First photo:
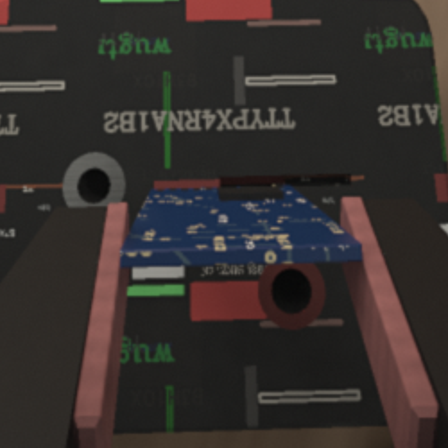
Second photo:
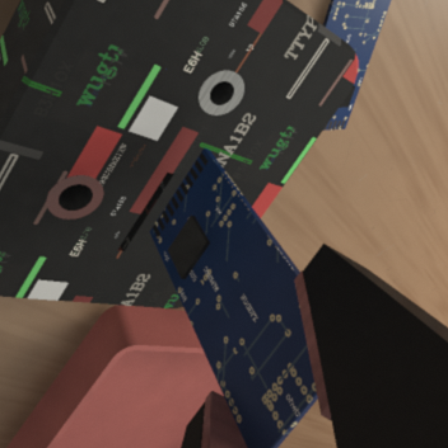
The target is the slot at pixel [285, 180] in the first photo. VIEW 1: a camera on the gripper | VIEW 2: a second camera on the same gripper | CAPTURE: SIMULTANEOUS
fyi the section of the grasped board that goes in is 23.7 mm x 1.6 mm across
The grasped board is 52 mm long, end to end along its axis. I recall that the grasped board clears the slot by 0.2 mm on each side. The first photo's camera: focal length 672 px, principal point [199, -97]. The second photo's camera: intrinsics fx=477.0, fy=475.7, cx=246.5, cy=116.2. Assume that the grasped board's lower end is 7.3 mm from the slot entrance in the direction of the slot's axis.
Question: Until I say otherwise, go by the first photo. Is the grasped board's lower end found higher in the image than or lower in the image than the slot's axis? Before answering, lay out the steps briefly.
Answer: Tip at [221, 192], slot at [285, 180]
Gap along the axis ≈ 7.3 mm
Pushed straight in, it lands at [219, 187]
Its miss has a component of 6.3 px toward the bottom of the picture
Scale that way ≈ 5.94 px/mm
Offset = 6.3 / 5.94 = 1.1 mm
Answer: lower

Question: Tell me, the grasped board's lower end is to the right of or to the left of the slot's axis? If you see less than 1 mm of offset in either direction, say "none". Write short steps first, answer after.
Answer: Tip at [221, 192], slot at [285, 180]
Gap along the axis ≈ 7.3 mm
Pushed straight in, it lands at [219, 187]
Its miss has a component of 66.0 px to the left
Scale that way ≈ 5.5 px/mm
Offset = 66.0 / 5.5 = 12.0 mm
Answer: left
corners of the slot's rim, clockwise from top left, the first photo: [219, 176], [350, 173], [351, 185], [219, 188]
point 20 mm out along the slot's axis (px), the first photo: [302, 194]
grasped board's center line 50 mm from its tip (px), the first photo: [240, 252]
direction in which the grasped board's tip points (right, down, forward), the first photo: [-0.01, 0.29, 0.96]
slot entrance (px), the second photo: [145, 212]
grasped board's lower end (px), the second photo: [178, 190]
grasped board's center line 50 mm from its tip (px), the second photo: [299, 399]
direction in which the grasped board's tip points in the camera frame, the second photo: [-0.45, -0.48, 0.75]
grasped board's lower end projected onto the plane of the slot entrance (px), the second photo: [167, 172]
